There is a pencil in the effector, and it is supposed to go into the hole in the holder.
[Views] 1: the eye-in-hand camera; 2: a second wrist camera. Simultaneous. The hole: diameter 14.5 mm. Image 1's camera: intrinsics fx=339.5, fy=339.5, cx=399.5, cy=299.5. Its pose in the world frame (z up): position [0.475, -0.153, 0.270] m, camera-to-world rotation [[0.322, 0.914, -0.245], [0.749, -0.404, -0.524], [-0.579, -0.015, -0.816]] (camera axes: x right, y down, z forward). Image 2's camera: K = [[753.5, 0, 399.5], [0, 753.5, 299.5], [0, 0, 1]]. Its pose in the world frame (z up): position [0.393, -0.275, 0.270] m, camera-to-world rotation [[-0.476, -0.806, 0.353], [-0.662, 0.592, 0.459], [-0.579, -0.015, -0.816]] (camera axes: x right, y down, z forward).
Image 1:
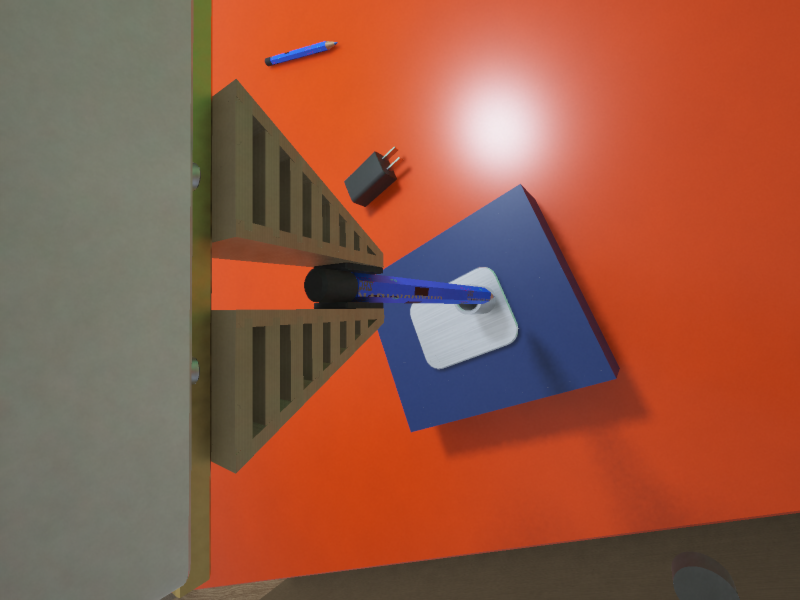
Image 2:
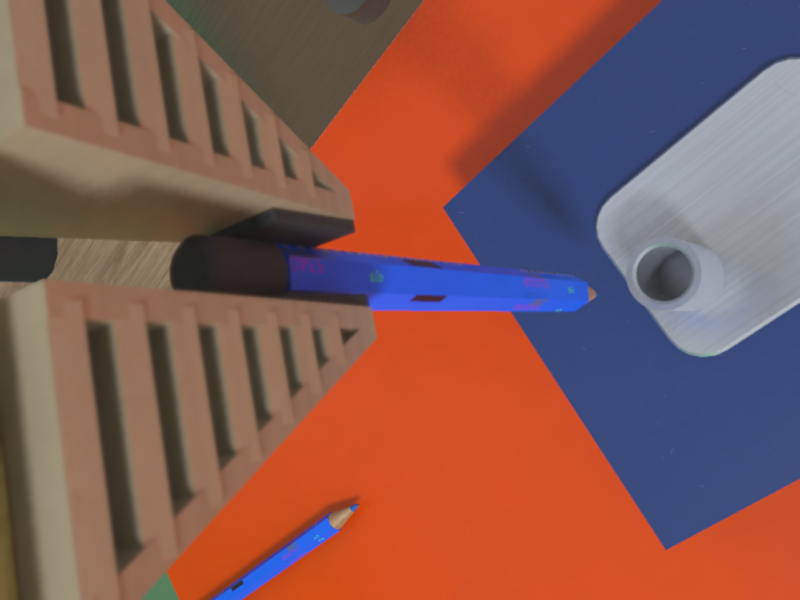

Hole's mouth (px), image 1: [467, 299]
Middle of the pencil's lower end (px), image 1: [493, 296]
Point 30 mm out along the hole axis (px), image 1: [445, 298]
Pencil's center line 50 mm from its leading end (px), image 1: [457, 294]
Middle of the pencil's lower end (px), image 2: [596, 294]
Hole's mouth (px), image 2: [662, 273]
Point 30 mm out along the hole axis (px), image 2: [624, 268]
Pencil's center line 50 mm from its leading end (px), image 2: [512, 289]
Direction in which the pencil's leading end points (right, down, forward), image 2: [0.58, 0.01, 0.82]
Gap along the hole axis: 2.1 mm
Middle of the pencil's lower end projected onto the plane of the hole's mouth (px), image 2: [598, 294]
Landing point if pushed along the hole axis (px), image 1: [495, 296]
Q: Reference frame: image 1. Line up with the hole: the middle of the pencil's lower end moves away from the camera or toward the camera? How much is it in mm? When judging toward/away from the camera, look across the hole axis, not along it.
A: Away, 17.9 mm
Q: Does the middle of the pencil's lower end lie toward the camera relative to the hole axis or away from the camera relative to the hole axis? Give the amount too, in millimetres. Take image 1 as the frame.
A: Toward, 17.9 mm
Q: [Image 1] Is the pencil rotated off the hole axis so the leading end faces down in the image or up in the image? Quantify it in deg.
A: 0°
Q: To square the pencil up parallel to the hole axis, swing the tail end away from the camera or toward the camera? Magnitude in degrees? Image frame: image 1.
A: 0°
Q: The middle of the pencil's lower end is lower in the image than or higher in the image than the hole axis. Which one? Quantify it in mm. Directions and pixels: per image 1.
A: Higher, 2.5 mm
